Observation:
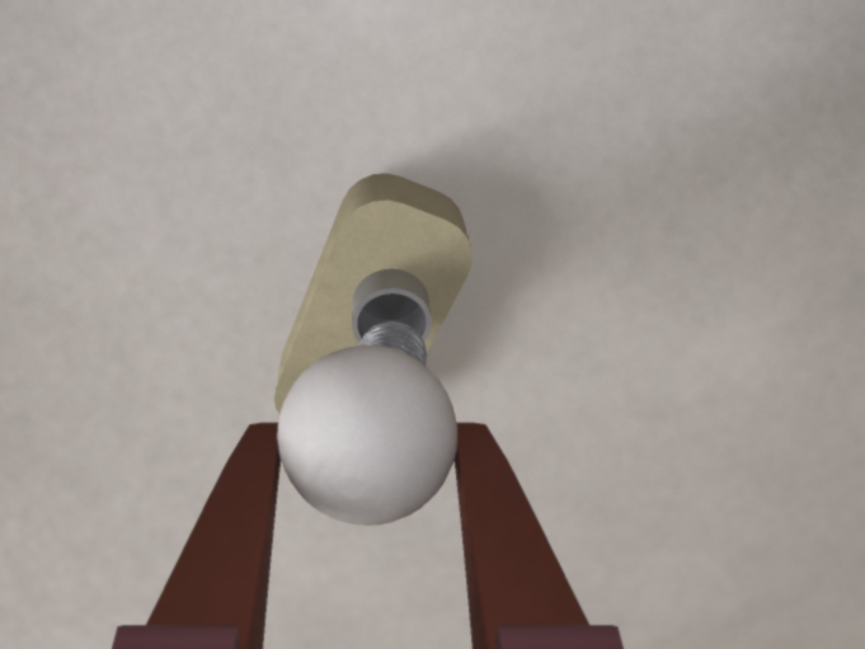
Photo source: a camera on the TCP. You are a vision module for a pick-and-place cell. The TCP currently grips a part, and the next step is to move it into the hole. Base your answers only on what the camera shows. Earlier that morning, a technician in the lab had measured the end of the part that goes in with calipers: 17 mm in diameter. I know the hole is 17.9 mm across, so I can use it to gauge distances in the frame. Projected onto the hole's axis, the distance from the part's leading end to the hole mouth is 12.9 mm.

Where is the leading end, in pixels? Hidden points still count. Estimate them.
(393, 351)
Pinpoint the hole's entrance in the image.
(391, 324)
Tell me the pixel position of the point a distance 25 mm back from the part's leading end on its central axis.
(377, 401)
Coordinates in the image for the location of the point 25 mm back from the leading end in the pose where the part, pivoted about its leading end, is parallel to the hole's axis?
(396, 414)
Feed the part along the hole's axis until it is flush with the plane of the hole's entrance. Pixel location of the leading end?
(391, 324)
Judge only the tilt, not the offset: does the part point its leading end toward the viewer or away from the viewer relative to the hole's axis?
Away
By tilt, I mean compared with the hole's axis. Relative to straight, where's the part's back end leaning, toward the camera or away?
It's leaning toward the camera.
